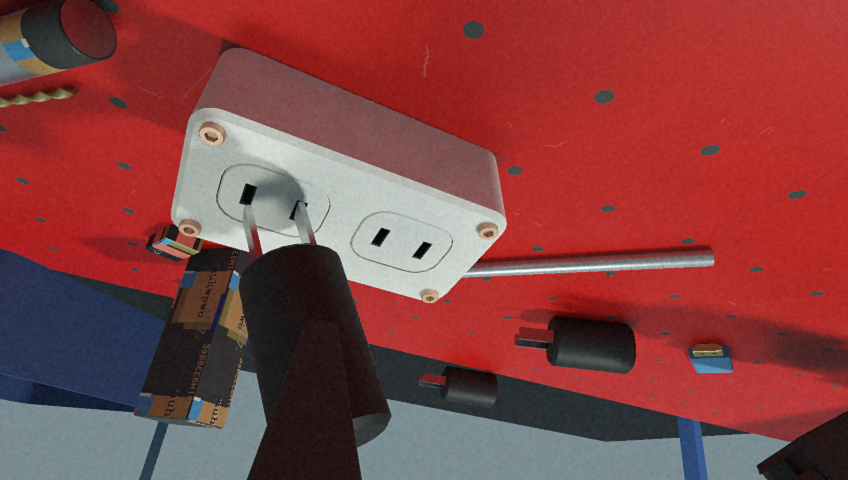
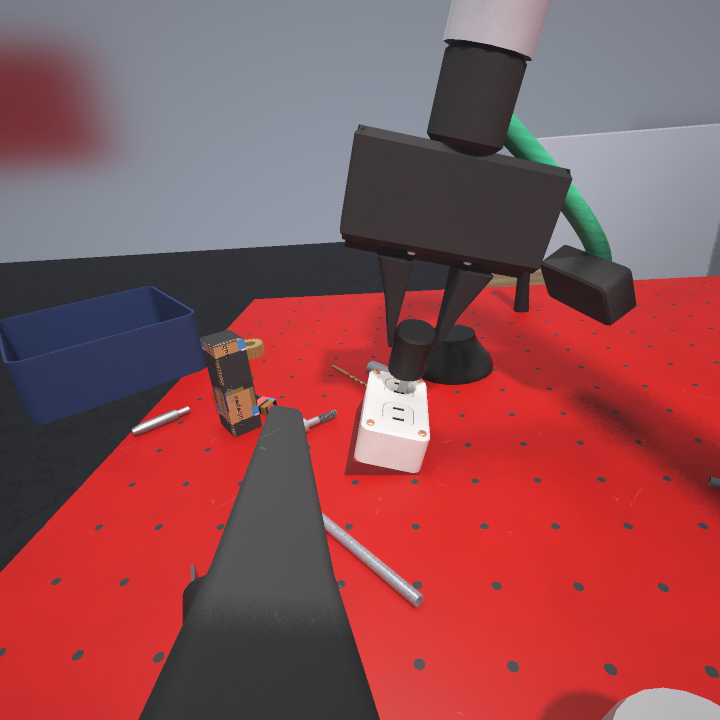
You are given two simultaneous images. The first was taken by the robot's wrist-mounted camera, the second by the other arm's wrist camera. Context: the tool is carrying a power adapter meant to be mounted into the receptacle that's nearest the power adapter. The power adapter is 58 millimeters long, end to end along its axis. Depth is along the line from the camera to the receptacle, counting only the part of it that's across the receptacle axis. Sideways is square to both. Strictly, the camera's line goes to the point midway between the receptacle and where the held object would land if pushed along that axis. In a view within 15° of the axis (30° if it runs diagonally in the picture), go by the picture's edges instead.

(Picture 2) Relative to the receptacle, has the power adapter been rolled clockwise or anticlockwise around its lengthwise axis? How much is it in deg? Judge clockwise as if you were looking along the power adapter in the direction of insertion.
Anticlockwise, 7 degrees
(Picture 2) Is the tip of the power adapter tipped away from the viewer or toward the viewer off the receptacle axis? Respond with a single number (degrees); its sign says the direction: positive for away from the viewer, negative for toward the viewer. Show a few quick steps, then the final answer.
If it were straight, the power adapter would be seen about 62° from end-on
It's seen about 39° from end-on
Its rear end leans 62 - 39 = 23° toward the viewer, so its tip points away from the viewer
=> 23
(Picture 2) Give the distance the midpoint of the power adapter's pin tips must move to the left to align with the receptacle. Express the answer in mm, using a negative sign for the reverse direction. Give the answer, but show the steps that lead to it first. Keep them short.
Tip at [401, 385], receptacle at [399, 388]
Gap along the axis ≈ 2.9 mm
Pushed straight in, it lands at [400, 388]
Its miss has a component of 1.0 px to the right
Scale that way ≈ 1.36 px/mm
Offset = 1.0 / 1.36 = 0.7 mm
=> 0.7
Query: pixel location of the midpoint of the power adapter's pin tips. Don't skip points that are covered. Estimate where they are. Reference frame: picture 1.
[273, 210]
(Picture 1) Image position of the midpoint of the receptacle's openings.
[273, 203]
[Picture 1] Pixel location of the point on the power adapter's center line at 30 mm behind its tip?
[302, 318]
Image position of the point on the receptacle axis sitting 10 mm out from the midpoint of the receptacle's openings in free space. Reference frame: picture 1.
[265, 232]
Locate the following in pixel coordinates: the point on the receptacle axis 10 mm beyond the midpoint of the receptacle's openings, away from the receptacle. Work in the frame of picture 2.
[402, 376]
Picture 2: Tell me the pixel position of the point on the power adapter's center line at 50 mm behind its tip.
[414, 338]
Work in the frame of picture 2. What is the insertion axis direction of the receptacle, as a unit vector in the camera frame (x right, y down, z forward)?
[-0.19, 0.88, 0.44]
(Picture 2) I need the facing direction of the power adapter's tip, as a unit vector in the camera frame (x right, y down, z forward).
[-0.12, 0.64, 0.76]
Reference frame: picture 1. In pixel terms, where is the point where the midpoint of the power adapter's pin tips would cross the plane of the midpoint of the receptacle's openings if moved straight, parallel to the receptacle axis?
[275, 201]
